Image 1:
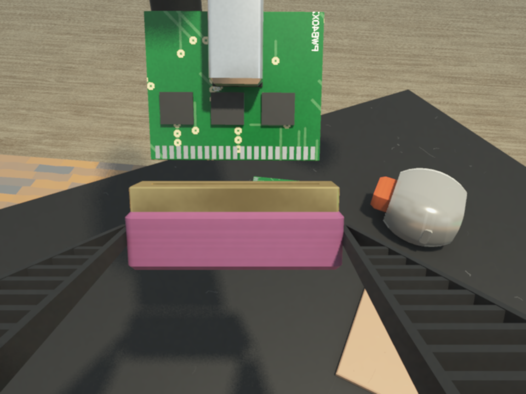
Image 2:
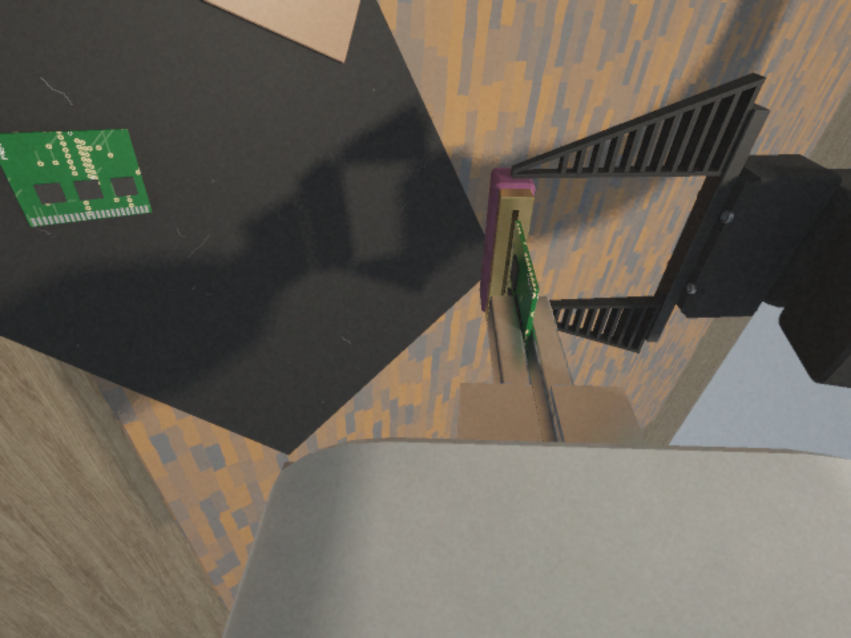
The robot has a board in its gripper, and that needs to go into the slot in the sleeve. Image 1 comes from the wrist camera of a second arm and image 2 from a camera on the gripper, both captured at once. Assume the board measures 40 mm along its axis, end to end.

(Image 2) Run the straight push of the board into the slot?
Yes. It's lined up and straight, so push it straight in.
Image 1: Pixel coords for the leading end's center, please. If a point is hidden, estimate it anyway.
(235, 160)
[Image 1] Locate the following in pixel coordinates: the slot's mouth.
(235, 183)
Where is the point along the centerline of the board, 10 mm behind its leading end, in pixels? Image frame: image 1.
(235, 124)
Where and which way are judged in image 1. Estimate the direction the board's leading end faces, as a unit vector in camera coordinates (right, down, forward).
[-0.01, 0.98, 0.19]
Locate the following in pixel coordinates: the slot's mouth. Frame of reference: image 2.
(507, 267)
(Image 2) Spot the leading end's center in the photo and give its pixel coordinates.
(509, 277)
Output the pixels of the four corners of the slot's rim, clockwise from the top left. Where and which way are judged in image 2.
(512, 210), (519, 210), (503, 314), (498, 314)
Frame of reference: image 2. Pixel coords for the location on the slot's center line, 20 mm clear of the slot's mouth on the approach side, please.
(513, 299)
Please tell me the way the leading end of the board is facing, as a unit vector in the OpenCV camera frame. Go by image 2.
[0.03, -0.65, 0.76]
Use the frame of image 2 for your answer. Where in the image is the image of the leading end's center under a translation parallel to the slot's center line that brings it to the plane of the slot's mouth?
(507, 267)
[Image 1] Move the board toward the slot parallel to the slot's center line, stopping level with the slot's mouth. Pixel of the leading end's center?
(235, 183)
